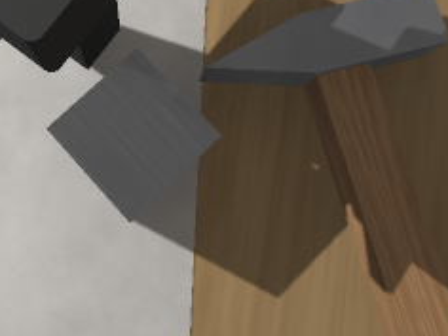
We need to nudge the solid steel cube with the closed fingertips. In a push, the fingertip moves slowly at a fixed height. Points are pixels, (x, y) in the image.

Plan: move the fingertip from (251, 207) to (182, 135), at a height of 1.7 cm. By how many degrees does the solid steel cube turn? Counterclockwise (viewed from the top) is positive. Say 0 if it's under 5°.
19
